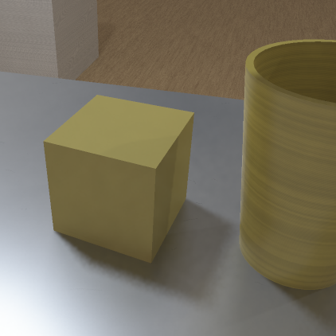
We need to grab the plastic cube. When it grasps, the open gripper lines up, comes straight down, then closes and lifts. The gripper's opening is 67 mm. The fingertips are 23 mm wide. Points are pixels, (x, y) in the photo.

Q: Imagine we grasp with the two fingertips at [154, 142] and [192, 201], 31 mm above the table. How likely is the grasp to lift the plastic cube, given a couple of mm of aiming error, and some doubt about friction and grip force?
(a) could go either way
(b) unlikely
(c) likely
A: b
